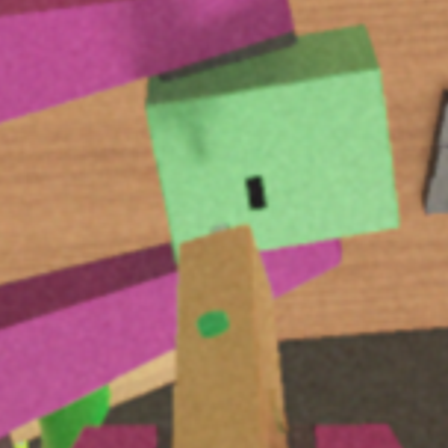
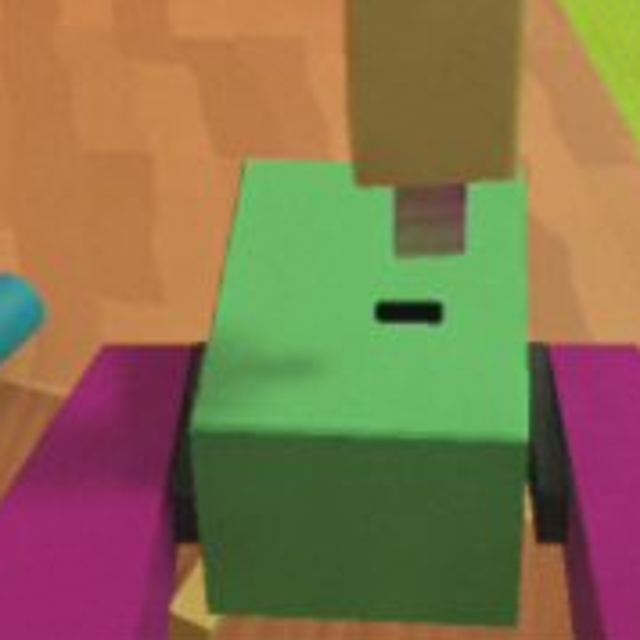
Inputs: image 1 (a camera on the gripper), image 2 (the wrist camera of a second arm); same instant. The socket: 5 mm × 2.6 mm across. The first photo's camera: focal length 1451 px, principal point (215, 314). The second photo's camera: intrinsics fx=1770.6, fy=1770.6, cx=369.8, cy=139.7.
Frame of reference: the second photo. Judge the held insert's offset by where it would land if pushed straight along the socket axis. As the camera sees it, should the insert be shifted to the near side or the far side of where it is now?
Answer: the far side
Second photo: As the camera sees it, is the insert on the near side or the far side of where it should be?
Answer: the near side
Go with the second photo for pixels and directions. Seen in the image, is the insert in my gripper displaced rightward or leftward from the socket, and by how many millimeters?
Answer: Rightward, 1.3 mm
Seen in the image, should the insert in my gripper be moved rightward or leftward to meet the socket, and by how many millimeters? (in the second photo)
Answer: Leftward, 1.3 mm
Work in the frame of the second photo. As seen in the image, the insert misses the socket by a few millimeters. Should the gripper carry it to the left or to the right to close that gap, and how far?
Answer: To the left, 1.3 mm
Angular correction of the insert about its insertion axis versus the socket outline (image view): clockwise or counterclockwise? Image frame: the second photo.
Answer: clockwise
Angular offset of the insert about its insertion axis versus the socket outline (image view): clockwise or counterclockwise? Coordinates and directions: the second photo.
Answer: counterclockwise
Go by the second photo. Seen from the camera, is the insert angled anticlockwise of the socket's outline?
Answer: Yes
